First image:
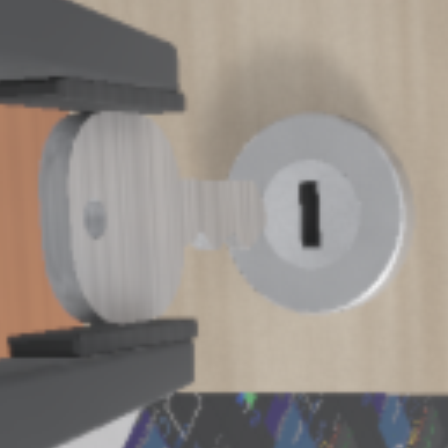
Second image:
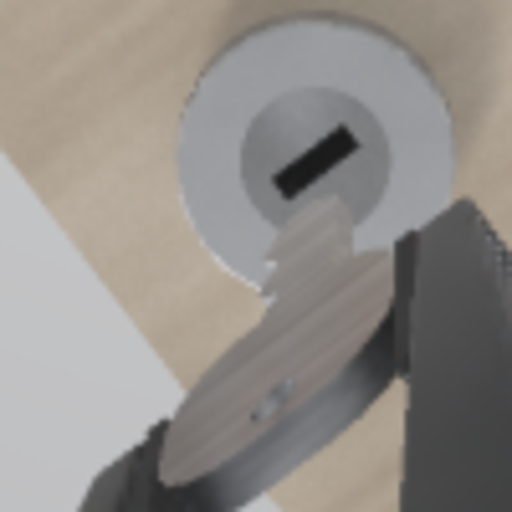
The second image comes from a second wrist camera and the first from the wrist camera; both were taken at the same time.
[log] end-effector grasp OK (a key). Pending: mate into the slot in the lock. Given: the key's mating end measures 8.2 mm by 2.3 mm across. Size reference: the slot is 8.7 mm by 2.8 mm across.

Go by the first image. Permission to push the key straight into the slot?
Yes. It's lined up and straight, so guide it straight in.

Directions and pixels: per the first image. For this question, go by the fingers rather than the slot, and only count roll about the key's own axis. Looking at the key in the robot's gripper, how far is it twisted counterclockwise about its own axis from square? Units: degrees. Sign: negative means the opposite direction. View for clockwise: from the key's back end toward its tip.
0
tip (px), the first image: [258, 215]
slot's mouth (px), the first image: [309, 214]
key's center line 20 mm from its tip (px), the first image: [174, 217]
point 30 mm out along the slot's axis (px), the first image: [196, 216]
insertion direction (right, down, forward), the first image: [0.31, -0.12, 0.94]
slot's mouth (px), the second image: [315, 162]
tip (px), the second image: [309, 220]
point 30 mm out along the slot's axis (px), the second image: [302, 289]
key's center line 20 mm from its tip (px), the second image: [299, 313]
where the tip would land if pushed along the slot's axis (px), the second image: [315, 162]
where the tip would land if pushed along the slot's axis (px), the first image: [309, 214]
